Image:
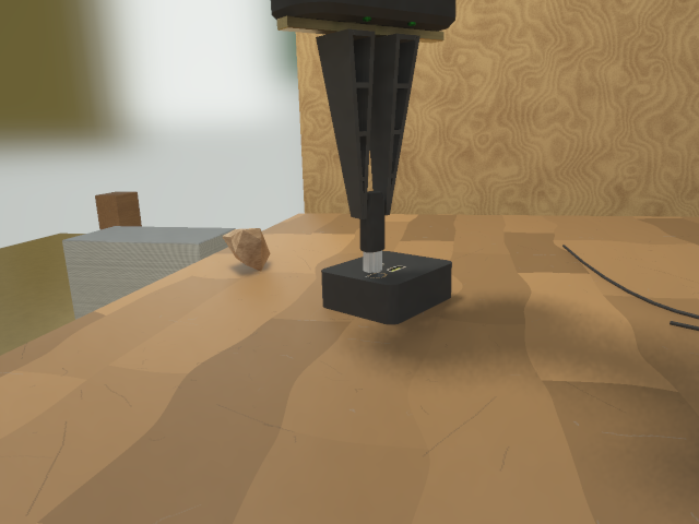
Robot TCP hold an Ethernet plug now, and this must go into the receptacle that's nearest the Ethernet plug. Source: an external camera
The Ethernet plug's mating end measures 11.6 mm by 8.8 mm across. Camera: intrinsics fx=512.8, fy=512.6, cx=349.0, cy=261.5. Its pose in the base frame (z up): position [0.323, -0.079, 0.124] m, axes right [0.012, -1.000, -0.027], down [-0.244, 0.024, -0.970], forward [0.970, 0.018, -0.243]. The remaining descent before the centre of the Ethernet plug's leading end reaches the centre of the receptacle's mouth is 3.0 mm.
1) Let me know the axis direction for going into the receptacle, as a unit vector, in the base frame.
[0.00, 0.00, -1.00]
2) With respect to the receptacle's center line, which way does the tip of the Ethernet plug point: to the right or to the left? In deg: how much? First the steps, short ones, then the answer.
Tip at (372, 270)
50 mm back along its center line: (372, 199)
If it were straight, that would be at (371, 198)
The difference has a component of 0.4 px to the right
At about 1.49 px/mm, that's 0.4 / 1.49 = 0.3 mm
Its upper end leans asin(0.3 / 50) = 0° that way
Final answer: 0°
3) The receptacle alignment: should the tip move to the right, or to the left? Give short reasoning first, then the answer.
Tip at (372, 270), receptacle at (376, 275)
Gap along the axis ≈ 3.0 mm
Pushed straight in, it lands at (372, 274)
Its miss has a component of 3.6 px to the left
Scale that way ≈ 1.44 px/mm
Offset = 3.6 / 1.44 = 2.5 mm
Final answer: Right
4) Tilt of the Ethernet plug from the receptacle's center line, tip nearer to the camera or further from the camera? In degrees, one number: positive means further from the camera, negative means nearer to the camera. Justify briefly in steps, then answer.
If it were straight, the Ethernet plug would be seen about 75° from end-on
It's seen about 73° from end-on
Its upper end leans 75 - 73 = 2° nearer to the camera, so its tip points further from the camera
Final answer: +2
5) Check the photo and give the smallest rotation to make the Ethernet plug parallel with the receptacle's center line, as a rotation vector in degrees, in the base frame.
[0, 2, 0]
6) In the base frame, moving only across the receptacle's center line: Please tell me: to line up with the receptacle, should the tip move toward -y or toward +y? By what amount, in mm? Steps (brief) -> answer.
Move to the right ≈ 2.5 mm, along [-0.03, -1.00, 0.00]
Move further from the camera ≈ -1.6 mm, along [1.00, -0.03, 0.00]
y: 2.5 × -1.0 + -1.6 × -0.03 = -2.5 mm
Final answer: -y, 2.5 mm
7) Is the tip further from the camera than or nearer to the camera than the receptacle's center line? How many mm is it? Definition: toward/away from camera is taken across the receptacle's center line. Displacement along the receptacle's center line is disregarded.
Unclear from this view: somewhere between 5.0 mm nearer and 7.0 mm further. I'd look again from closer, or from another side.
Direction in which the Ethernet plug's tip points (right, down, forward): [0.02, 0.96, 0.27]
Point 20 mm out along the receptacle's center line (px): (376, 247)
